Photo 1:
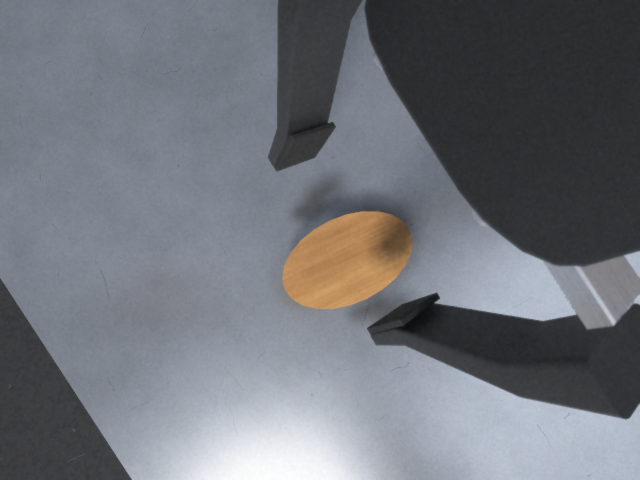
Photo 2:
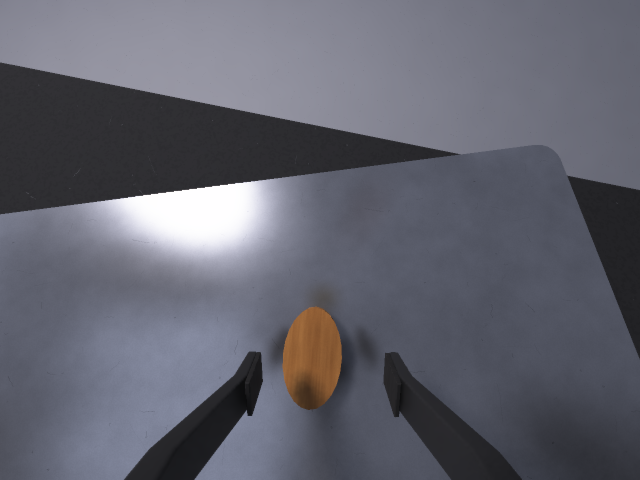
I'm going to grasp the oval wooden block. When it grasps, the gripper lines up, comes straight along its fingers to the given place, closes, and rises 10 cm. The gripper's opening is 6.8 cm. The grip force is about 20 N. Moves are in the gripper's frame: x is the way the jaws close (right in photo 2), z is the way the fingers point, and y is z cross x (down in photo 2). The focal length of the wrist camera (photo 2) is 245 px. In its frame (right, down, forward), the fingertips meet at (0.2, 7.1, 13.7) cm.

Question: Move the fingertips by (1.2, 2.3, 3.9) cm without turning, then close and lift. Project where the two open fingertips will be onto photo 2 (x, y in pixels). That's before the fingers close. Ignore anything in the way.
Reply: (292, 356) and (385, 356)

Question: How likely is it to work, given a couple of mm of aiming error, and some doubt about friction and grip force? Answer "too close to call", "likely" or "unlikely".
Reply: unlikely

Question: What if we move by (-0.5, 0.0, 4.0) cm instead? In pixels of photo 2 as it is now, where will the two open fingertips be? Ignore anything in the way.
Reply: (268, 327) and (363, 327)

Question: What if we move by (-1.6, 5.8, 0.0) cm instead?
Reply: (240, 449) and (351, 450)

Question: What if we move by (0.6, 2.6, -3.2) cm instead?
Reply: (262, 467) and (412, 468)

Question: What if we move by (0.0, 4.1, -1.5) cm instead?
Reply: (259, 454) and (386, 455)

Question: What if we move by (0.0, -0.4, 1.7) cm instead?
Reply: (268, 341) and (377, 341)

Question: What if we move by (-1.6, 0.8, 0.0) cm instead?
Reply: (235, 378) and (355, 379)

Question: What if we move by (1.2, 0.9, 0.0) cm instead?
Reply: (284, 380) and (404, 380)
